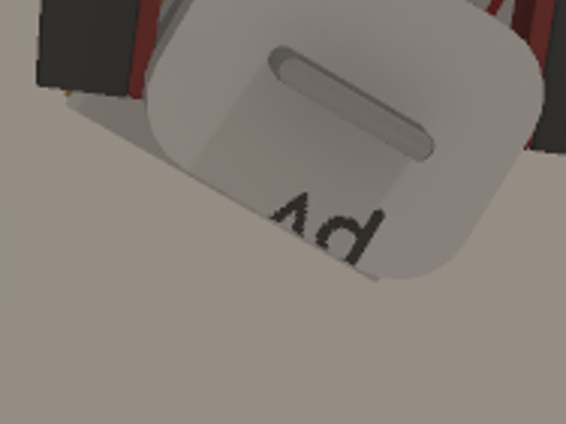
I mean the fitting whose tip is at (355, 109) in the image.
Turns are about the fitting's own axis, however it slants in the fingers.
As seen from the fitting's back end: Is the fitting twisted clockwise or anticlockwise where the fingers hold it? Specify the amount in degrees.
23° anticlockwise

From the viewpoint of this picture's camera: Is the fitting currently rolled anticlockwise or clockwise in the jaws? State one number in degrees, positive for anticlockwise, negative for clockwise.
-23

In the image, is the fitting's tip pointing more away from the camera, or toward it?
toward

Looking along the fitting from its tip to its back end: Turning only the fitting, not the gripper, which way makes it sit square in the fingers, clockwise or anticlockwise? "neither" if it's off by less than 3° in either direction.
anticlockwise

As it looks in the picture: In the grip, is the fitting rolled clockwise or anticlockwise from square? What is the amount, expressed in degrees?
23° clockwise
